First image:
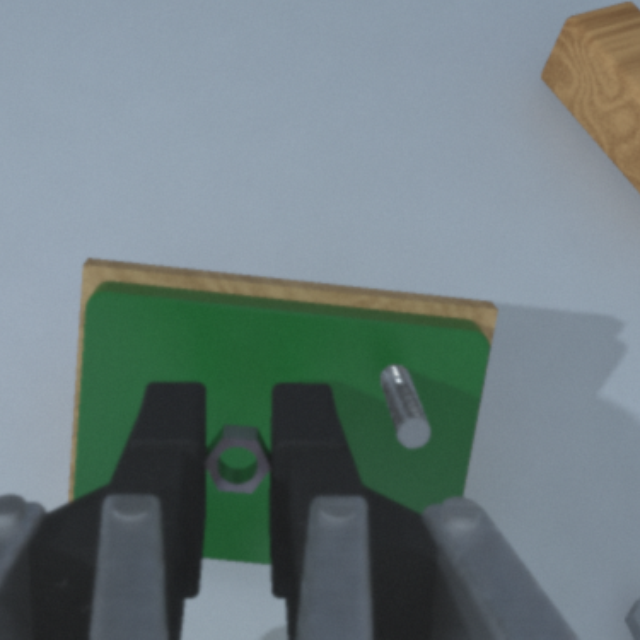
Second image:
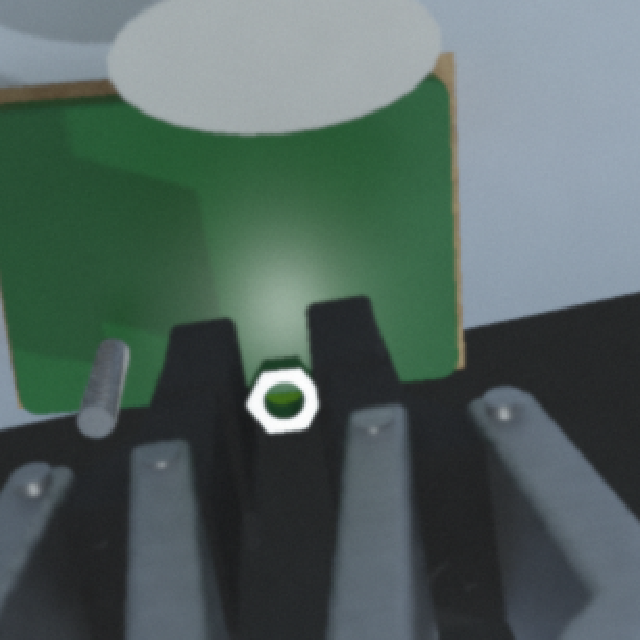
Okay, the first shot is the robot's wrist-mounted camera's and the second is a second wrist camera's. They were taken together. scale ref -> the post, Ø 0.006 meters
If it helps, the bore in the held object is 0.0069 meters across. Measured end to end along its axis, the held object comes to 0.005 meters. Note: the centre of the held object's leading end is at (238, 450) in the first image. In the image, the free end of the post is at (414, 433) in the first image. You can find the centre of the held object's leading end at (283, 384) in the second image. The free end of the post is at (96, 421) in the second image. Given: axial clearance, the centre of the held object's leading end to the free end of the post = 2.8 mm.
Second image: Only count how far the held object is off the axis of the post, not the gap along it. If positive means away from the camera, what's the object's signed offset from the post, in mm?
-10.3 mm
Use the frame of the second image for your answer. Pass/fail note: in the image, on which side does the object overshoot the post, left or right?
Right
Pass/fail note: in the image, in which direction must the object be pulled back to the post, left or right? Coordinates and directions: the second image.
Left
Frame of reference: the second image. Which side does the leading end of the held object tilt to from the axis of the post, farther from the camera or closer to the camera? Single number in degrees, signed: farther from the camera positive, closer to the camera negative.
0
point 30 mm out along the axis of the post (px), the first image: (449, 535)
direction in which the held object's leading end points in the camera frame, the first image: [0.00, -0.24, 0.97]
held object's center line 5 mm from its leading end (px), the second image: (284, 400)
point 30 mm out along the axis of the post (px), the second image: (65, 542)
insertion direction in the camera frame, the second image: [-0.06, -0.26, 0.96]
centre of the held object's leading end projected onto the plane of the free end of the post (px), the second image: (282, 375)
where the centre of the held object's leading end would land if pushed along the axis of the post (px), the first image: (239, 442)
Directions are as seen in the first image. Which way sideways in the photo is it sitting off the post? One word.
left
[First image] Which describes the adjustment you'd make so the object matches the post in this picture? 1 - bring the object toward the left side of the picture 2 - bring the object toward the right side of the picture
2
